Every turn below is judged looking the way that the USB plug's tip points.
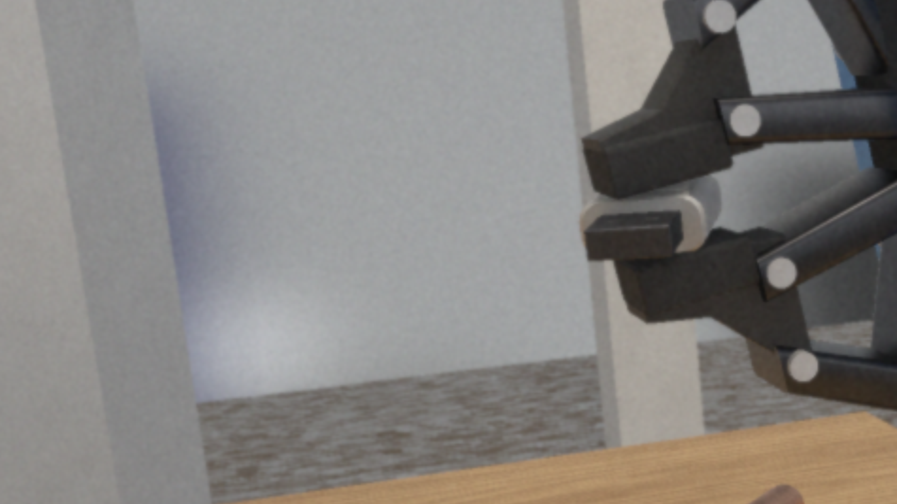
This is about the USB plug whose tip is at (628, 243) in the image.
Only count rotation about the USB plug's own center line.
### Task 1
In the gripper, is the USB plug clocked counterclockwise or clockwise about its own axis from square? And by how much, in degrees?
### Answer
counterclockwise, 9 deg

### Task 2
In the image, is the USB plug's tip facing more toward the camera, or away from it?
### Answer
toward
